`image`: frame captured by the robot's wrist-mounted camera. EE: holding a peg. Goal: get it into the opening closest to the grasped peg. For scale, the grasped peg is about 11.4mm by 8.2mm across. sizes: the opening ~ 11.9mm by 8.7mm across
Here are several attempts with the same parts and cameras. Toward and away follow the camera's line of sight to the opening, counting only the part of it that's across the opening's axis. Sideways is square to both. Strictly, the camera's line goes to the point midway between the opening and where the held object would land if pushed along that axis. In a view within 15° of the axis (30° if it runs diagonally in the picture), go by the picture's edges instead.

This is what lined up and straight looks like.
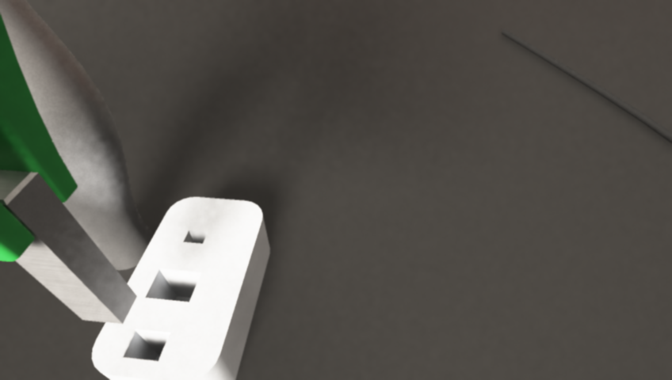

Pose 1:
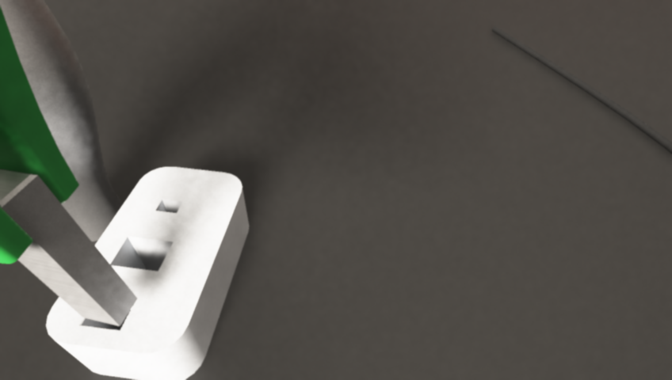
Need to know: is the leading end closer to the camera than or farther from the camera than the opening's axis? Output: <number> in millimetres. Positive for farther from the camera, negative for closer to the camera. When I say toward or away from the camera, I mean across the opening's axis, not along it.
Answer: -7
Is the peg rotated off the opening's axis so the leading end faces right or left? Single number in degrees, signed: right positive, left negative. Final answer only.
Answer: +2

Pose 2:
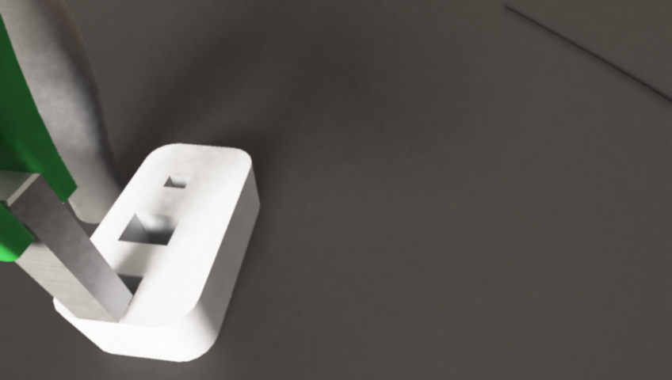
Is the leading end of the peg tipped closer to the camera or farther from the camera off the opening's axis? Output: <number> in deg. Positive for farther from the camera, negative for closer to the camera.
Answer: +1
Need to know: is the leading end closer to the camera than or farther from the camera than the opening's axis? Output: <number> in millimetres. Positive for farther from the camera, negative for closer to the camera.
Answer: -4
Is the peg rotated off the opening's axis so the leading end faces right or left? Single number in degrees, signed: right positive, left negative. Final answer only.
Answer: -1

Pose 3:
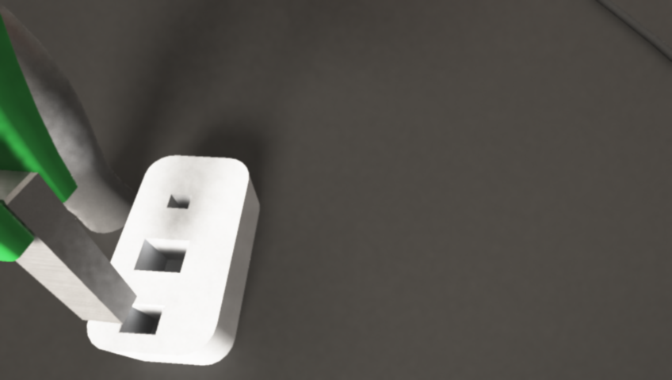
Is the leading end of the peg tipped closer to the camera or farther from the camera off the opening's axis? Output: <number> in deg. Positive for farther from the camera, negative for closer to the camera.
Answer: -5
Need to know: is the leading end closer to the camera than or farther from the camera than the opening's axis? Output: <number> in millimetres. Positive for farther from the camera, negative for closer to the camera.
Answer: -2
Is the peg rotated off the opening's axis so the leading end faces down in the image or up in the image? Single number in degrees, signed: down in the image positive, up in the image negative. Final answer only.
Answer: +12

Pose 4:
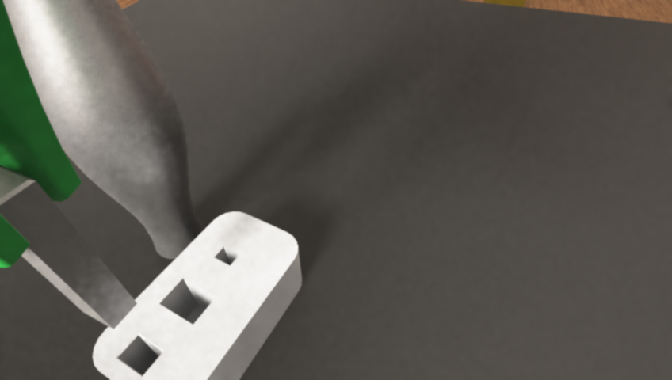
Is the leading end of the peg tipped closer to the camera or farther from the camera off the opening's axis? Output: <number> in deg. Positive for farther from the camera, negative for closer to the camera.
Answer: 0
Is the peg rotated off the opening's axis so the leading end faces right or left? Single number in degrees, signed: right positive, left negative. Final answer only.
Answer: 0
